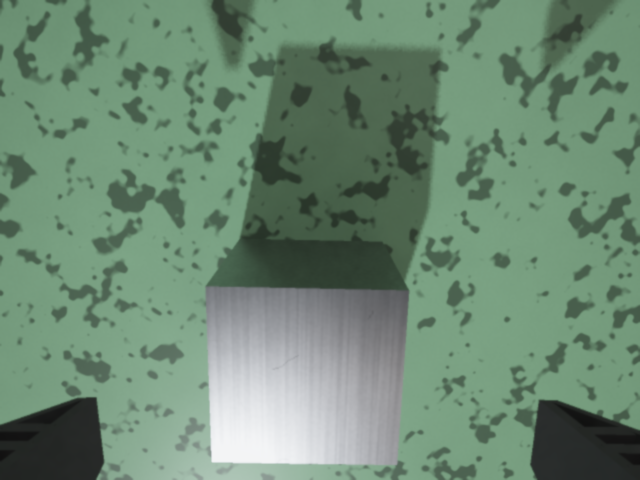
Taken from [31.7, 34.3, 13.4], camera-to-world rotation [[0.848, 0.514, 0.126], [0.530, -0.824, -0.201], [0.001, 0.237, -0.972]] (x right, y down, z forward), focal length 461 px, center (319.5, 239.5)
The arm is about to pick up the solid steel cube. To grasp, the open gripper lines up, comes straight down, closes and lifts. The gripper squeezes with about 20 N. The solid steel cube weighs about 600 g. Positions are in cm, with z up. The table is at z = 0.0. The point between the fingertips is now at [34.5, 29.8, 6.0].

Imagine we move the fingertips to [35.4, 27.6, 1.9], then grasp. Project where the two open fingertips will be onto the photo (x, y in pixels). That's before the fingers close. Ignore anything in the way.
[165, 407] and [447, 409]

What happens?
It's held firmly, and lifts cleanly.

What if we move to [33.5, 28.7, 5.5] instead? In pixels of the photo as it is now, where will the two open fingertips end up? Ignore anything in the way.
[42, 430] and [446, 433]
